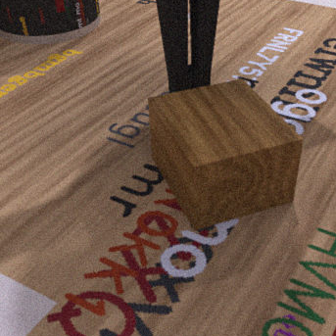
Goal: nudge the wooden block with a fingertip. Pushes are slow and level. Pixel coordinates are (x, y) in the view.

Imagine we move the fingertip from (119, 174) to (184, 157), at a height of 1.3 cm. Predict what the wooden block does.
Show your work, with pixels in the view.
In the view, it goes mostly right.
The center of mass is at (219, 149).
The push's line passes through the center of mass.
Pushing right, through the center of mass, slides it with almost no turn.
Answer: It slides along with almost no turn.
